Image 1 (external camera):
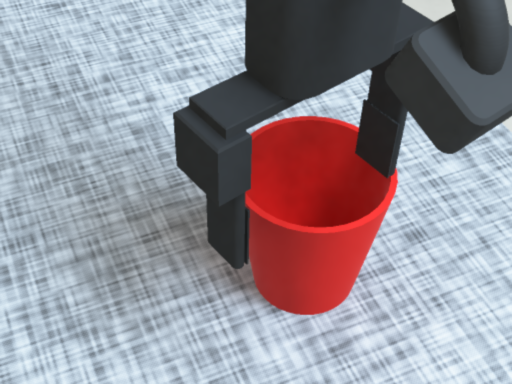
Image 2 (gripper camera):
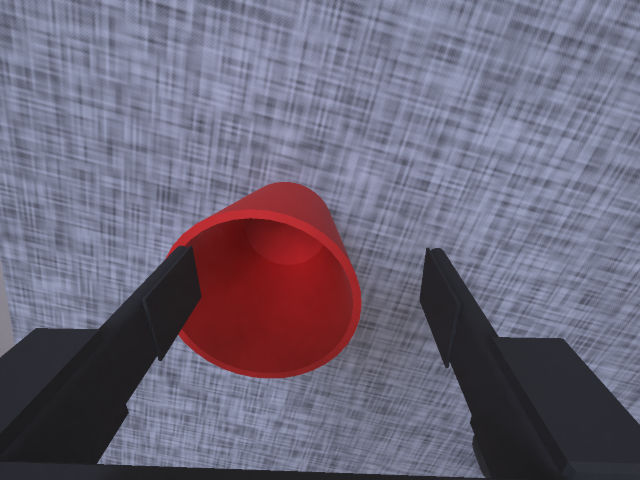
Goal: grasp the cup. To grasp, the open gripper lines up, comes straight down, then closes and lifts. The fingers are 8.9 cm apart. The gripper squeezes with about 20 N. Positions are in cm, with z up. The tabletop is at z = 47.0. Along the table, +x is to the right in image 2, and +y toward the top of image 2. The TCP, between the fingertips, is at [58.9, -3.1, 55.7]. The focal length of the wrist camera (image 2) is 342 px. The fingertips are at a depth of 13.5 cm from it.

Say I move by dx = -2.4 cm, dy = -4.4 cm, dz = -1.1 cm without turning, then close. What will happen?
It's held firmly, and lifts cleanly.

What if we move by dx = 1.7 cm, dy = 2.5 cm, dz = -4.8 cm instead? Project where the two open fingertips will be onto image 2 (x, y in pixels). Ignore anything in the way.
[258, 180] and [440, 180]

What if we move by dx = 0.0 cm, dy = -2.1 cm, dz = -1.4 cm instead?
[215, 296] and [409, 299]

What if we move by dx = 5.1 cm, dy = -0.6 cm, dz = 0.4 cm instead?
[325, 292] and [559, 295]

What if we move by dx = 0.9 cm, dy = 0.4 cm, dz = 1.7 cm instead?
[204, 286] and [463, 290]

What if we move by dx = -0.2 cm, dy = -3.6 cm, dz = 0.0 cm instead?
[205, 342] and [407, 346]

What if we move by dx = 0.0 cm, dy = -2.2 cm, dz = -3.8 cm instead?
[229, 272] and [400, 274]

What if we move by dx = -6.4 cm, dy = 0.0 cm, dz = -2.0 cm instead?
[76, 247] and [268, 249]

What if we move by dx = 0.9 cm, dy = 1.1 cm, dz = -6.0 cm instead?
[250, 198] and [415, 199]
